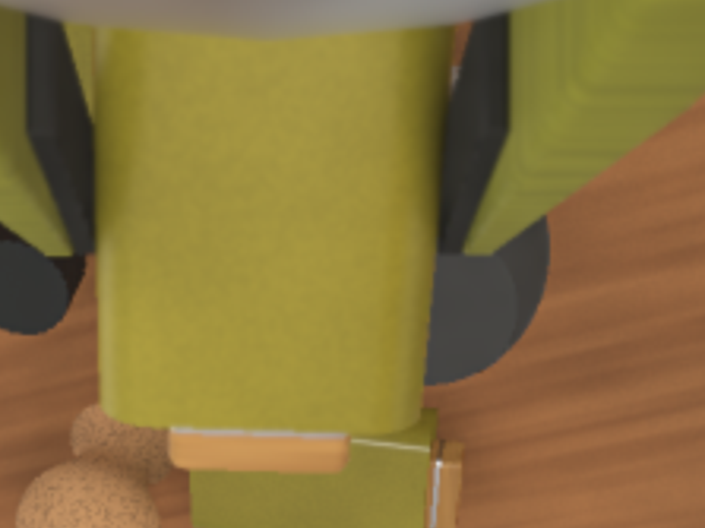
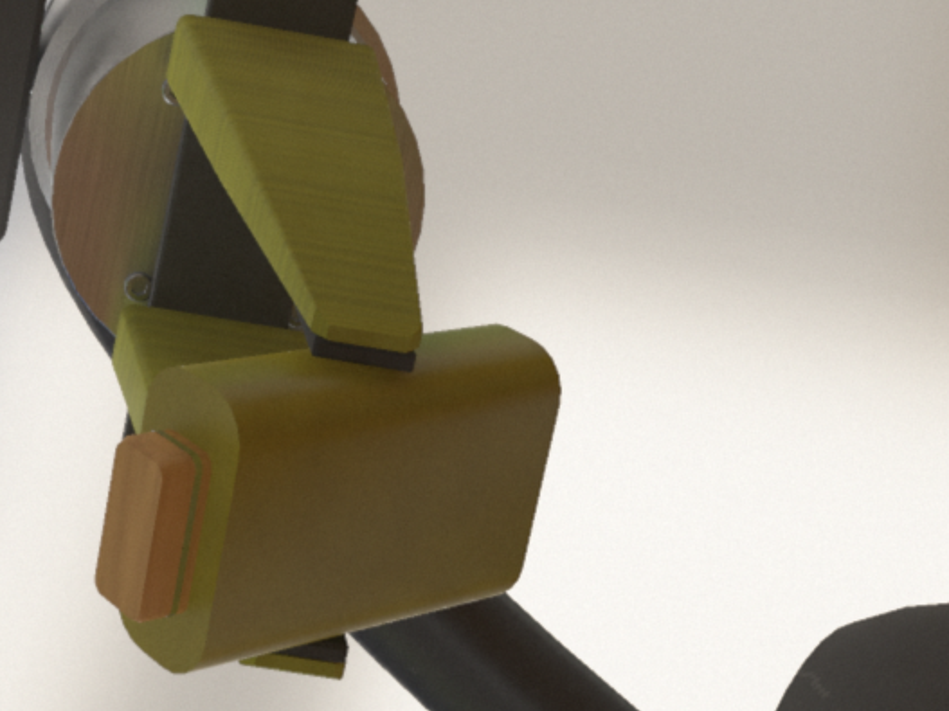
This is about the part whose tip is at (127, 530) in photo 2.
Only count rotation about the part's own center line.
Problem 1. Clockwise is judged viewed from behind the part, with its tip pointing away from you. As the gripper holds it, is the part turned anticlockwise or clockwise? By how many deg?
Anticlockwise, 0.1°
